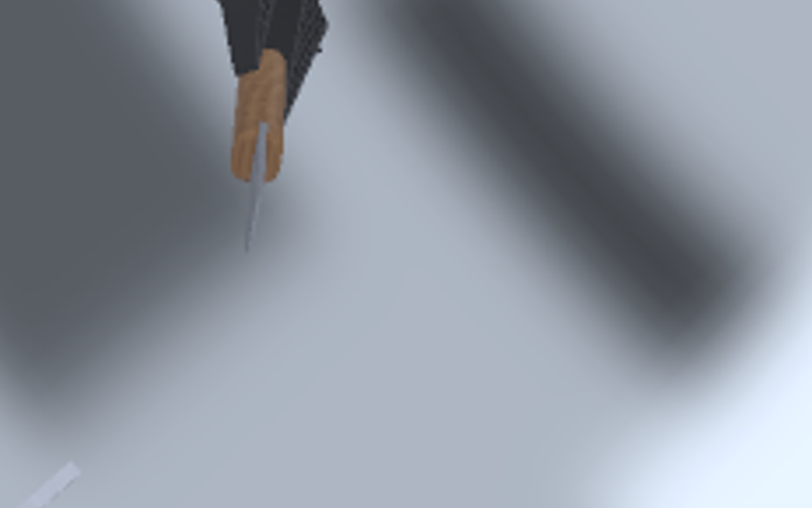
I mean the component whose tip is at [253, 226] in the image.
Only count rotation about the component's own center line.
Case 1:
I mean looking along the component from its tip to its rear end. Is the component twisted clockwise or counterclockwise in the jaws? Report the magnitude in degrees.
clockwise, 31 degrees

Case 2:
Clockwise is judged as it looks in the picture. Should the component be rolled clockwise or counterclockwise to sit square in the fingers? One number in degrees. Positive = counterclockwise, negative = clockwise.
31

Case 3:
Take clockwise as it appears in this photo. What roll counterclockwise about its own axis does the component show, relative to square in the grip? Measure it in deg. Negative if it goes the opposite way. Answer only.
-31

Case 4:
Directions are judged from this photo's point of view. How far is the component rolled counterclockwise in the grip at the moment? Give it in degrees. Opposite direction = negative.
-31
